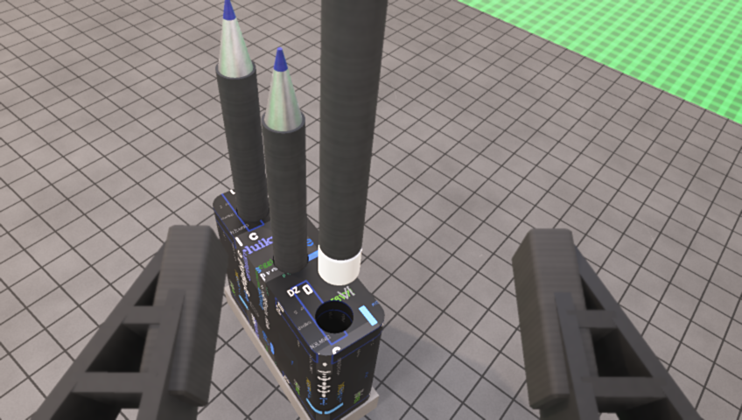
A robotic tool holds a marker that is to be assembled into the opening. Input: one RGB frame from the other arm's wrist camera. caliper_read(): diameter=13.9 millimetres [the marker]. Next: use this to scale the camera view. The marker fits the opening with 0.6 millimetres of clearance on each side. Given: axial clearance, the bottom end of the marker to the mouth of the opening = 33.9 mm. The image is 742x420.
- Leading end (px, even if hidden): [338, 269]
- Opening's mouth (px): [334, 316]
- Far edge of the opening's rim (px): [335, 299]
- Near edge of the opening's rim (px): [333, 333]
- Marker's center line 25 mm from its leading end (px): [341, 221]
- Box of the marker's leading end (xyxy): [321, 255, 356, 284]
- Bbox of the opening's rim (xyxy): [315, 299, 353, 333]
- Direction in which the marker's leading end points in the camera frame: [-0.08, 0.67, 0.74]
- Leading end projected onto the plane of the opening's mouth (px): [335, 321]
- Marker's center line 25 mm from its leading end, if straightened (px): [341, 221]
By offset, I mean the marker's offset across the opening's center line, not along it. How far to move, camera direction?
2.3 mm away from the camera.
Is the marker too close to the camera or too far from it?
Too close
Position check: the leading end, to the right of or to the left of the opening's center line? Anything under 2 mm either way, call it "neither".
neither
